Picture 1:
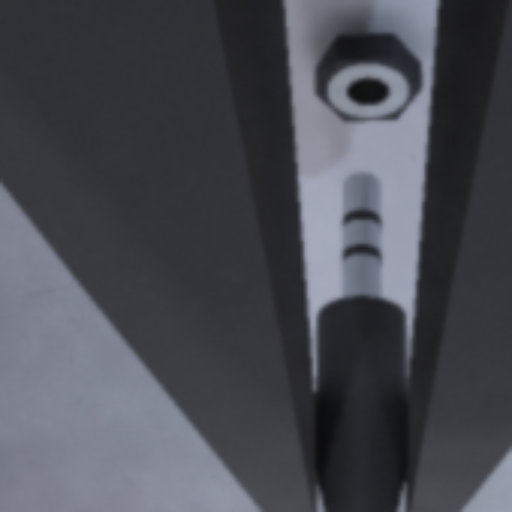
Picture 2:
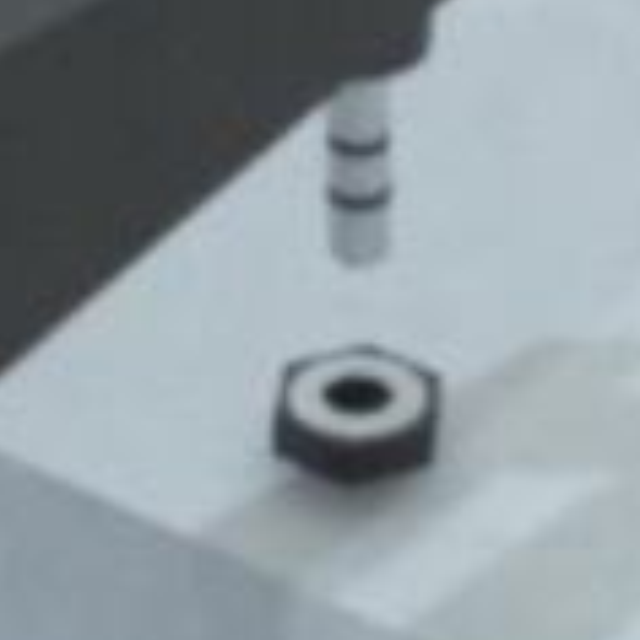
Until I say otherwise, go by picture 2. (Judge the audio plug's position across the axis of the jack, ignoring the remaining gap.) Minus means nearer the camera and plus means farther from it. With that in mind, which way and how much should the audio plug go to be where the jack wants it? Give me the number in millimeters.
+0.9 mm
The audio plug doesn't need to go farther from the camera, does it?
Yes, it does.
